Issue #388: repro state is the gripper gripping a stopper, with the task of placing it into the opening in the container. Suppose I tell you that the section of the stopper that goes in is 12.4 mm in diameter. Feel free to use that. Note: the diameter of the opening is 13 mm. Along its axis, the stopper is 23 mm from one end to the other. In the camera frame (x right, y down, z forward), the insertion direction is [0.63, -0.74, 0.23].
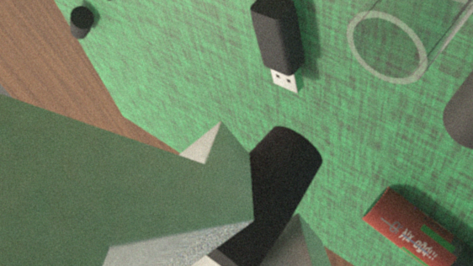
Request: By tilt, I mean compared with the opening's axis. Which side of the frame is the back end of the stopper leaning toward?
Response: Right
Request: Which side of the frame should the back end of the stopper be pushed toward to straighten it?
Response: Left
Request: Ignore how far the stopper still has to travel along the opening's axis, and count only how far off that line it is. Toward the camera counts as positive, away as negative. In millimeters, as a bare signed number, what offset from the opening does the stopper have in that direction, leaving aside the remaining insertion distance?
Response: -1.6
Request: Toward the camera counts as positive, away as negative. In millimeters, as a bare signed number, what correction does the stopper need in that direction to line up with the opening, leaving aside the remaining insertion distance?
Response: 1.6
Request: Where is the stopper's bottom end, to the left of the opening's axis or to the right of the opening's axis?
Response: Left
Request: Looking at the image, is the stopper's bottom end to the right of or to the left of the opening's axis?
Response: Left
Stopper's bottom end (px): [296, 146]
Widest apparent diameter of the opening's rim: 75 px
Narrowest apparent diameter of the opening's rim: 49 px
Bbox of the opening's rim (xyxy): [352, 17, 419, 78]
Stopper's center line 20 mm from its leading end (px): [225, 242]
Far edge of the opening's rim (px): [370, 67]
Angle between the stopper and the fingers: 58 degrees
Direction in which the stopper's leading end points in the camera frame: [0.59, -0.78, 0.21]
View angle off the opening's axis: 53 degrees
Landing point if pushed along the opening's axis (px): [376, 50]
